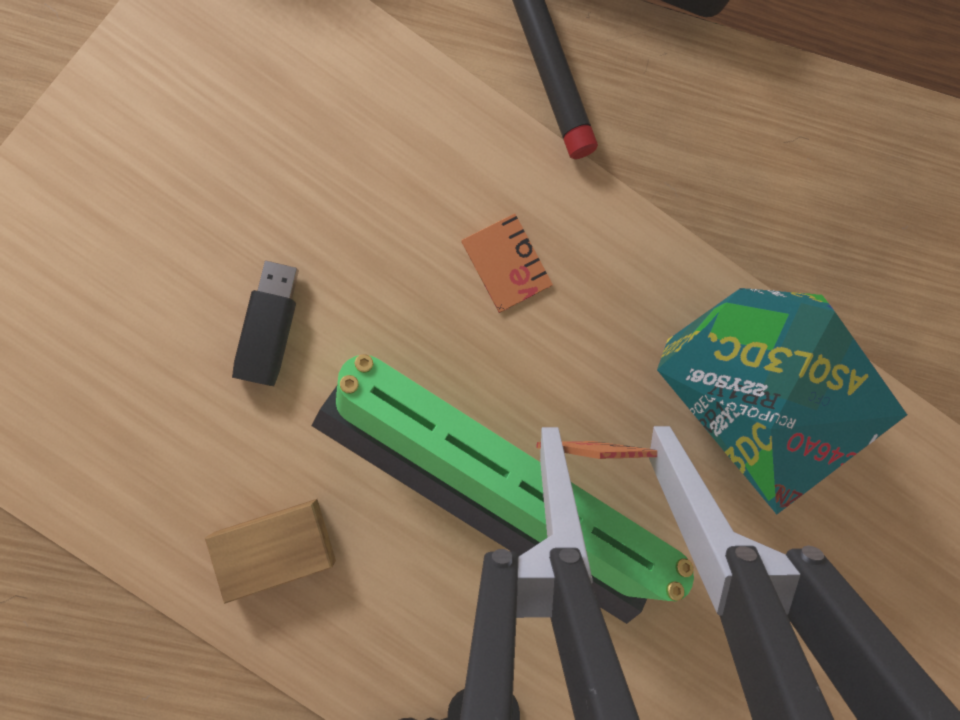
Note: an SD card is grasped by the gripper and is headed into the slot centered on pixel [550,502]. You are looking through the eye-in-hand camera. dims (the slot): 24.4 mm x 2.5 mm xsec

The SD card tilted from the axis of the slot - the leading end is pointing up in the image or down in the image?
Up
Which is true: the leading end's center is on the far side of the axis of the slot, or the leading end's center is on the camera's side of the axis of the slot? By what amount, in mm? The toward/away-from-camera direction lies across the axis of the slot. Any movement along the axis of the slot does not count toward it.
Far side, 10.7 mm
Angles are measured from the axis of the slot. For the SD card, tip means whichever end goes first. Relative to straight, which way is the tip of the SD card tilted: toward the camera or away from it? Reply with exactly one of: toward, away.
toward
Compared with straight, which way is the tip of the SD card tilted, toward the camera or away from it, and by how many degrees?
Toward the camera, 10°
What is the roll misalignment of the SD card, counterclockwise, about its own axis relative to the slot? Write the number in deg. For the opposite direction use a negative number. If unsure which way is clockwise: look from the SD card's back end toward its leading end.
+34
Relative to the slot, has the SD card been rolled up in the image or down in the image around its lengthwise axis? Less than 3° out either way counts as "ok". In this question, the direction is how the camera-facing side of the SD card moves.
Down
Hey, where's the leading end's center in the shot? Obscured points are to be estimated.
(565, 444)
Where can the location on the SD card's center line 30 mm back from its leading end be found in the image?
(626, 453)
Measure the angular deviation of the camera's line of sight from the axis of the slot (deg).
21°
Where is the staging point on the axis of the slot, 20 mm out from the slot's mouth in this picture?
(573, 496)
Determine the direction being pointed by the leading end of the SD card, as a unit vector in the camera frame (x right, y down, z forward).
[-0.49, 0.01, 0.87]
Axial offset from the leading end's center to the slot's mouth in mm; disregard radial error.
4.5 mm
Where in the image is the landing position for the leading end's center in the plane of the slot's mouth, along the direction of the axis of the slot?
(560, 446)
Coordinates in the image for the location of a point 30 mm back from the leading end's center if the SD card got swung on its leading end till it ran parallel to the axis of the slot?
(602, 426)
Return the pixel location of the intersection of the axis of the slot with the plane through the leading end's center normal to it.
(555, 501)
